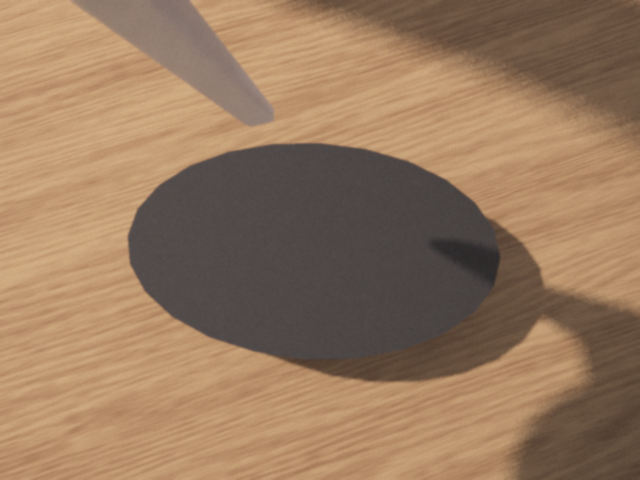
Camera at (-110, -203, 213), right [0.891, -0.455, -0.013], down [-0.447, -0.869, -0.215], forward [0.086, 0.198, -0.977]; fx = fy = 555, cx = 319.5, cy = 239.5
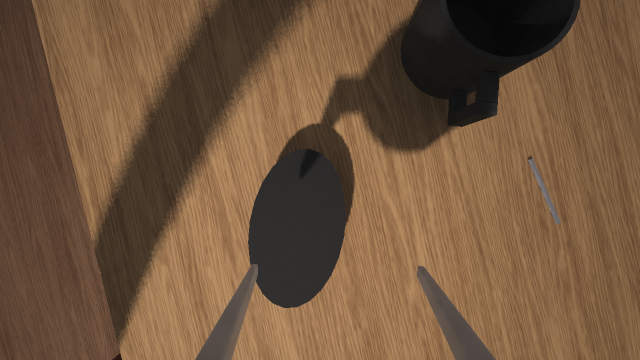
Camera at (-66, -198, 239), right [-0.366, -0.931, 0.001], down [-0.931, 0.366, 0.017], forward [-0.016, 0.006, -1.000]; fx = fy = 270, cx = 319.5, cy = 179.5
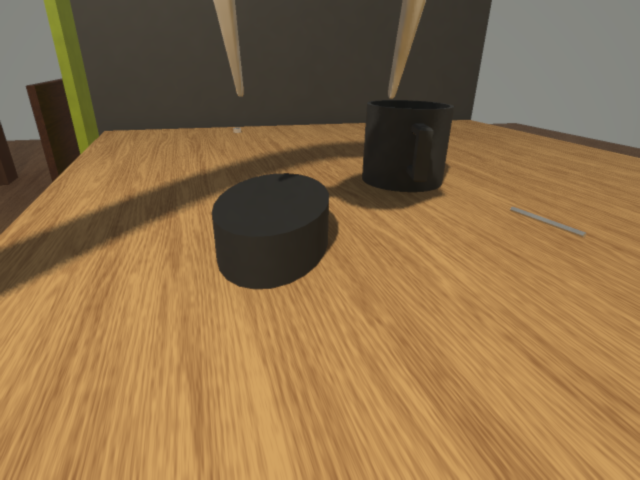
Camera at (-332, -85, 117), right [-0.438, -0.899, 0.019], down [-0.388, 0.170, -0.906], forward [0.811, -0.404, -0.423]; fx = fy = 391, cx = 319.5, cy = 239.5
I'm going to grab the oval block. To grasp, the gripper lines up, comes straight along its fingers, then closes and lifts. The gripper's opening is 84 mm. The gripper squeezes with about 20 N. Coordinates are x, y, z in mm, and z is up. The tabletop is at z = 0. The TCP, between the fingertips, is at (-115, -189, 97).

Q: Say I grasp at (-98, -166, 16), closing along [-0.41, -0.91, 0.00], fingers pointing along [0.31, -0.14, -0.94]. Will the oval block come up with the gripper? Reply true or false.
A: true
